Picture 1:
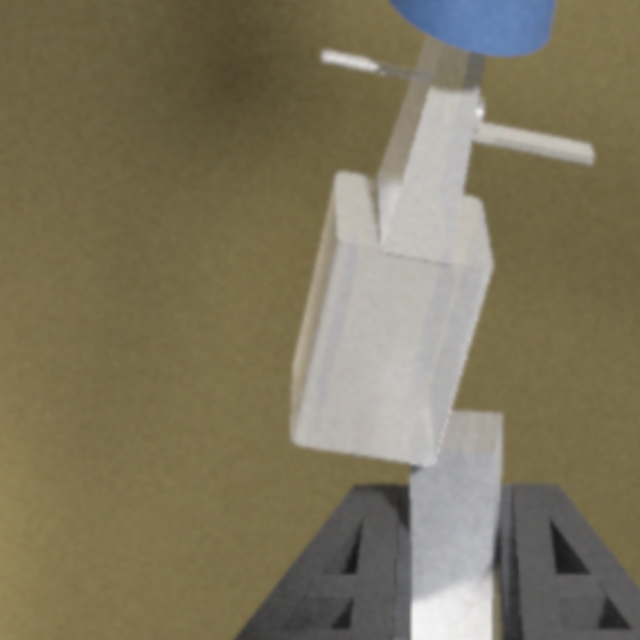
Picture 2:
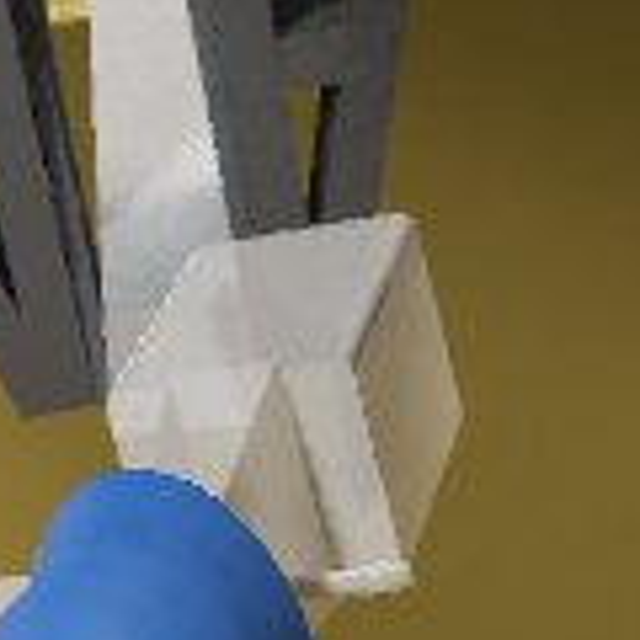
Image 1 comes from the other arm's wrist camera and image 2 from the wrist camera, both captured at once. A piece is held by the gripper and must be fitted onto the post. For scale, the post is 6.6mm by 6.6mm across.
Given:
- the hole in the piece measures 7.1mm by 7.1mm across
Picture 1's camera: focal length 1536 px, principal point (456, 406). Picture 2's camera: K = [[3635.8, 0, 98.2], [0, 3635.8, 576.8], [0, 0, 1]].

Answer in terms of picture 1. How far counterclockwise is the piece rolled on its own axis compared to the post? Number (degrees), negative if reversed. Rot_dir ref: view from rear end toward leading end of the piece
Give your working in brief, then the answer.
Across its leading end, its midline runs from (291, 404) to (431, 427)
Matched to the post, that would run from (292, 397) to (430, 435)
So it's rolled about 11° counterclockwise
So: 11

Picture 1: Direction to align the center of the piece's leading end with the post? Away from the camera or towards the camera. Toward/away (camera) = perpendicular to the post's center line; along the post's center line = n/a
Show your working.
Picture 1: leading end at (361, 416), post at (457, 430)
Picture 2: leading end at (327, 336), post at (176, 369)
Let g be the gap along the axis, d the offset away from picture 1's camera, and s the offset to the right in picture 1
s ≈ -7.5 mm
In picture 1 it looks 1.1 mm out along the axis: 0.88 g + 0.48 d + 0.02 s = 1.1
In picture 2 it looks -0.9 mm out along the axis: 0.44 g + 0.89 d + 0.12 s = -0.9
Solving: g = 1.9 mm, d = -1.0 mm
So: away

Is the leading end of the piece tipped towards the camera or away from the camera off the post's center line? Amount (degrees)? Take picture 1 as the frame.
away, 6°

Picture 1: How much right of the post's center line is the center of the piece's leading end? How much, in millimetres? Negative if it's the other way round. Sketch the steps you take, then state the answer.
Leading end at (361, 416), post at (457, 430)
Gap along the axis ≈ 1.9 mm
Pushed straight on, it lands at (362, 437)
Its miss has a component of 94.9 px left
Scale that way ≈ 12.65 px/mm
Offset = 94.9 / 12.65 = 7.5 mm
So: -7.5

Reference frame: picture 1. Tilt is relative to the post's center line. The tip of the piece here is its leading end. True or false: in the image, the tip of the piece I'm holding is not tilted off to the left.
False

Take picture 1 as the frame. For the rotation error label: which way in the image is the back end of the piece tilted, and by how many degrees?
Right, 14°
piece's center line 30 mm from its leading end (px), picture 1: (453, 58)
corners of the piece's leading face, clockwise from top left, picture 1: (292, 366), (427, 388), (435, 469), (289, 446)
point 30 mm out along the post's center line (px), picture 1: (458, 56)
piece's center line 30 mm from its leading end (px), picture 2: (196, 620)
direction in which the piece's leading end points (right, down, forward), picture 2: [0.23, -0.44, 0.87]
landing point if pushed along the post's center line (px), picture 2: (324, 319)
